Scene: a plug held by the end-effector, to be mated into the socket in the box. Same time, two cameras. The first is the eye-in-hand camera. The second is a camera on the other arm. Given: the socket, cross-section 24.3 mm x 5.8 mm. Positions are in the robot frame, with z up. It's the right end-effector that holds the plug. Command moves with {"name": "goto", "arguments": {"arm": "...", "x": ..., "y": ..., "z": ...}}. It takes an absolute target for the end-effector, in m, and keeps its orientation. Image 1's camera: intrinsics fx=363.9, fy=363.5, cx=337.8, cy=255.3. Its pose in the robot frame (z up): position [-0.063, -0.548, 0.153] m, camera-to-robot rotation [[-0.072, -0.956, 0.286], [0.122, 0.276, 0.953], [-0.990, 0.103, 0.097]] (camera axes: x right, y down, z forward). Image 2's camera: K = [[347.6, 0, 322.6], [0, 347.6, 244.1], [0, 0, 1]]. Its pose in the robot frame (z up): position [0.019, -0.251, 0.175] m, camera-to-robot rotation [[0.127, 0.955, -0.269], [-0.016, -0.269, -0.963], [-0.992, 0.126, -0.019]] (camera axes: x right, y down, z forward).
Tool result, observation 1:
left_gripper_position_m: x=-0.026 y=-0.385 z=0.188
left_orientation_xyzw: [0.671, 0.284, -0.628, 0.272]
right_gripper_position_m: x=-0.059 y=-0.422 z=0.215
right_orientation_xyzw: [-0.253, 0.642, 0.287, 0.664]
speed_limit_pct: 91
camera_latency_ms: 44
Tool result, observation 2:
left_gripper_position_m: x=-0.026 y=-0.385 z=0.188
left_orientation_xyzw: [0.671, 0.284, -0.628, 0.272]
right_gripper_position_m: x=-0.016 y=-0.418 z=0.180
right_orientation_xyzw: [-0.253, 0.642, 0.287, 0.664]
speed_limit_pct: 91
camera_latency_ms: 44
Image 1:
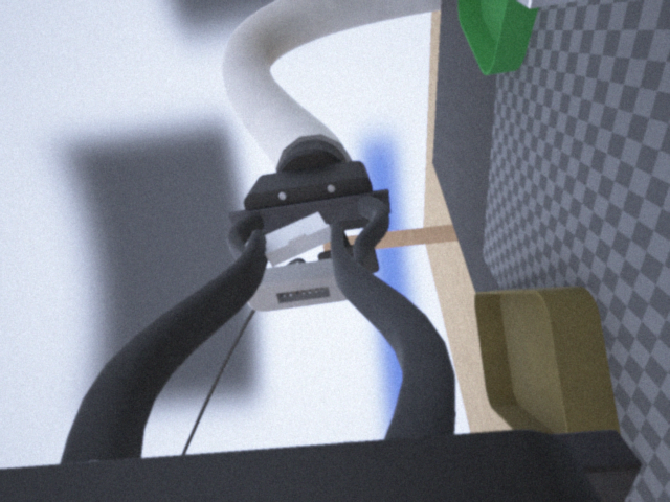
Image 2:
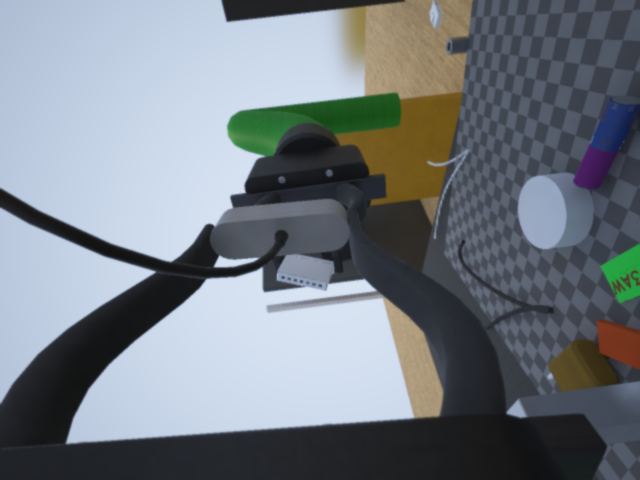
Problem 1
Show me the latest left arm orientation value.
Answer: [0.671, 0.284, -0.628, 0.272]

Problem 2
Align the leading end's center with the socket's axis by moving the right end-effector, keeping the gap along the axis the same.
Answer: {"name": "goto", "arguments": {"arm": "right", "x": -0.041, "y": -0.395, "z": 0.182}}
